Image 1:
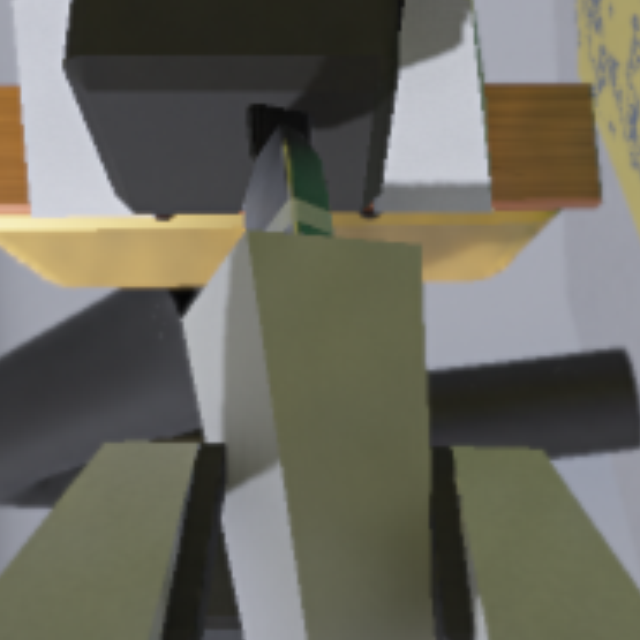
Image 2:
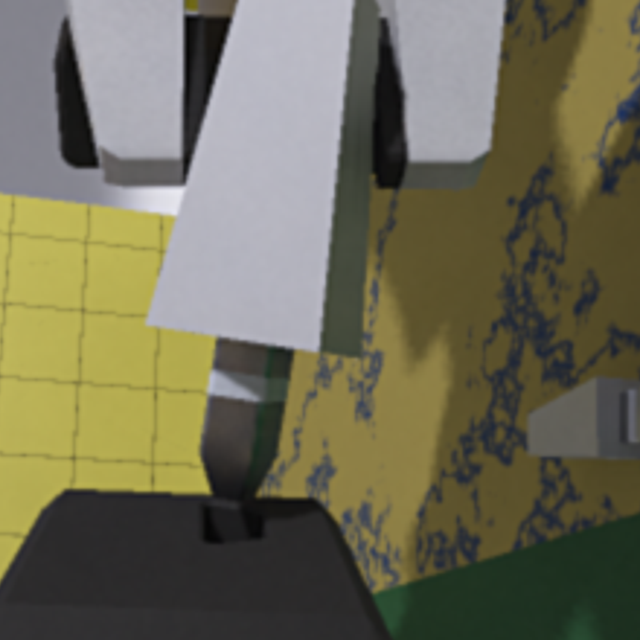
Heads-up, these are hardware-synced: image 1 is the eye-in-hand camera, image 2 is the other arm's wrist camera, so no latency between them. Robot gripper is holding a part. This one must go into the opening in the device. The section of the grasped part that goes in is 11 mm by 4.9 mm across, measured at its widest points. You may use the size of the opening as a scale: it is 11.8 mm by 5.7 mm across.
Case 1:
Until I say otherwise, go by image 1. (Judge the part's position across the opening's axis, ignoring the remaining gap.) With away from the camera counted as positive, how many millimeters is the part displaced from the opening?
-2 mm

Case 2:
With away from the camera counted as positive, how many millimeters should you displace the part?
2 mm

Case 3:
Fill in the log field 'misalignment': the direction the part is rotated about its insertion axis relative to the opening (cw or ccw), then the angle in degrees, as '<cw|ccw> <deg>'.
cw 23

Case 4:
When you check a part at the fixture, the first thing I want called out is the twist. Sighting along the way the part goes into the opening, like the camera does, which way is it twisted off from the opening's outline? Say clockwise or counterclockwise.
clockwise

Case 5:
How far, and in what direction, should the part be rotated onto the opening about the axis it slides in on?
23 degrees counterclockwise

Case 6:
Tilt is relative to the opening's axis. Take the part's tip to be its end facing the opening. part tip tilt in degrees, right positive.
-6

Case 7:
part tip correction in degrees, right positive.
6

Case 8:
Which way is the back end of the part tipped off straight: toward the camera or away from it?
The back end is tipped toward the camera.

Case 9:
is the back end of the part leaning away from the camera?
no
